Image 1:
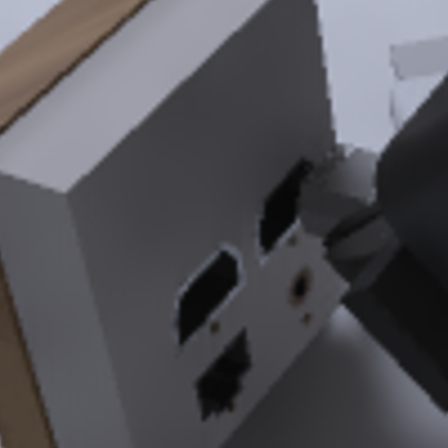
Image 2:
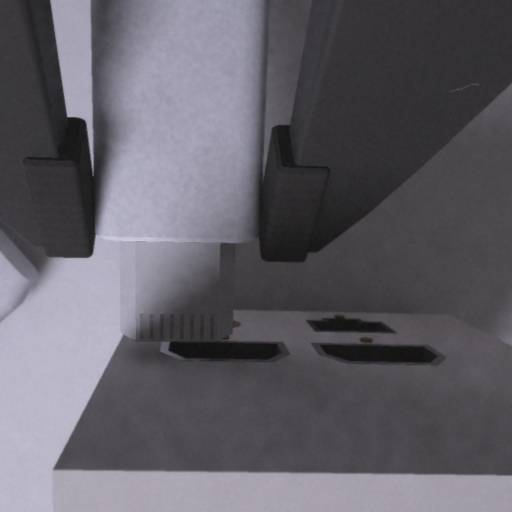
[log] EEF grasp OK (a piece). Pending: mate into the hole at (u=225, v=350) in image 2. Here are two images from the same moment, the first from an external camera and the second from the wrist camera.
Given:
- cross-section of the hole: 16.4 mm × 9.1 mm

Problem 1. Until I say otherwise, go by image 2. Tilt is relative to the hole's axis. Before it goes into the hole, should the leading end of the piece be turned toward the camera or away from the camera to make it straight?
toward
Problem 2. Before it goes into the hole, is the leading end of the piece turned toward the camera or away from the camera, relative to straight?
away
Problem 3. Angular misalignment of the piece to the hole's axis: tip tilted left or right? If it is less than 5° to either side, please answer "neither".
neither
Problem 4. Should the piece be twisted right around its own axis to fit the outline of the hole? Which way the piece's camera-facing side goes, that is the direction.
No
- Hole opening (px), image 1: [286, 206]
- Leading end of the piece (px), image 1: [323, 183]
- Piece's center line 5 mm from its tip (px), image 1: [348, 189]
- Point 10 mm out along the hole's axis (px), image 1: [339, 223]
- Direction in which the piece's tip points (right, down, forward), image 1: [-0.88, -0.22, 0.41]
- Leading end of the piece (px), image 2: [176, 332]
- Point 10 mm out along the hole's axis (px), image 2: [227, 282]
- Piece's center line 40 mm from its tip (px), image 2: [180, 33]
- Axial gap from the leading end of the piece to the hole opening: 2.6 mm
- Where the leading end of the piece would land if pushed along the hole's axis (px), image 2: [176, 350]
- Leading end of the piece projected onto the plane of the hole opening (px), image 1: [309, 178]
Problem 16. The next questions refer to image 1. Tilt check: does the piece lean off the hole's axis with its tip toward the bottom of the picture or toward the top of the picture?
Down
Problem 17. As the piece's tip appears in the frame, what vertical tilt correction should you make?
Tip tilted up
